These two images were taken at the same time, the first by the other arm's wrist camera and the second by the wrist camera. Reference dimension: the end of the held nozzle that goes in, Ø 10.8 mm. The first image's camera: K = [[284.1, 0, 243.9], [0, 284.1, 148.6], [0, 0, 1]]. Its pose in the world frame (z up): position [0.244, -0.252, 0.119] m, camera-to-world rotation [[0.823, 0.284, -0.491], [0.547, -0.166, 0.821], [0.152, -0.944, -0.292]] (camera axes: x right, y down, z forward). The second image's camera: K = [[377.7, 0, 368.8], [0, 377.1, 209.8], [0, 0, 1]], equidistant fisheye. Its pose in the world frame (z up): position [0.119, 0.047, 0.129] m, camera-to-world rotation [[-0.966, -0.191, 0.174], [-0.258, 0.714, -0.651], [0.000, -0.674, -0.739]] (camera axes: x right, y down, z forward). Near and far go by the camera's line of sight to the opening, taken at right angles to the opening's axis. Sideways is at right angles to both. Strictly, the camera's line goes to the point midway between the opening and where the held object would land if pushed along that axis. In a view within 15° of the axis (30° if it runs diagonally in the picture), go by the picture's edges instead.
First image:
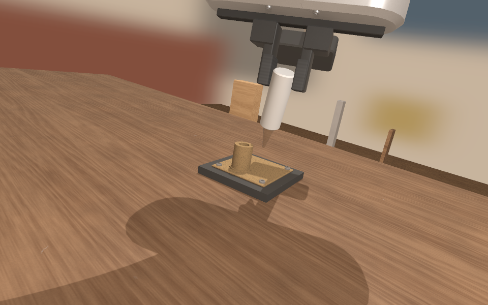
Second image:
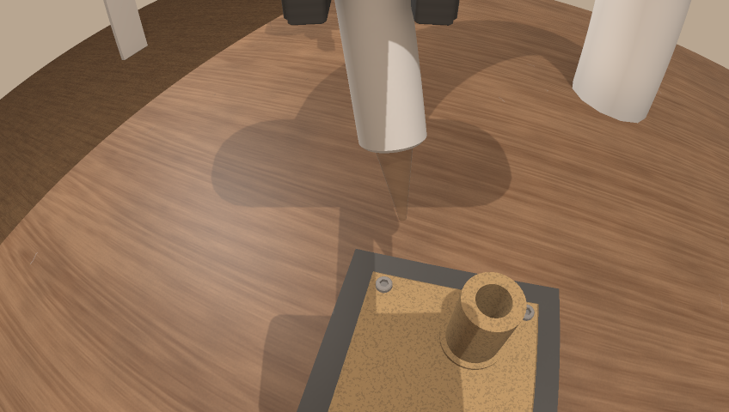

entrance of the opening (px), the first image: (244, 144)
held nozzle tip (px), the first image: (263, 147)
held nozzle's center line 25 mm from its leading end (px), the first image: (269, 124)
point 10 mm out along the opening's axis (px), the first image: (245, 135)
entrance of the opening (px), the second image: (494, 300)
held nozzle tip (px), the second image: (402, 219)
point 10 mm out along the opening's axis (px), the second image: (504, 282)
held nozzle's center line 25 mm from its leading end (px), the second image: (392, 138)
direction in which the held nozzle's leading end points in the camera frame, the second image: [0.15, 0.86, 0.50]
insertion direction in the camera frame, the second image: [0.00, 0.67, 0.74]
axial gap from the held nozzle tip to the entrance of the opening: 8.8 mm
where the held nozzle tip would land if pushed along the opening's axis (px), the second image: (400, 237)
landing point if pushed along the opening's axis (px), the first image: (261, 156)

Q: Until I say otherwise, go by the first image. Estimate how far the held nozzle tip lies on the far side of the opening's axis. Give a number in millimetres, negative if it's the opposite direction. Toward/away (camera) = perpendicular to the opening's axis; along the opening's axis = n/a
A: -28.9

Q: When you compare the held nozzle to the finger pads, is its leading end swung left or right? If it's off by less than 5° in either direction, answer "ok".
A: left

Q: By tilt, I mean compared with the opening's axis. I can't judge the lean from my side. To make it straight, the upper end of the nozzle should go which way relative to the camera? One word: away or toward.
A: away
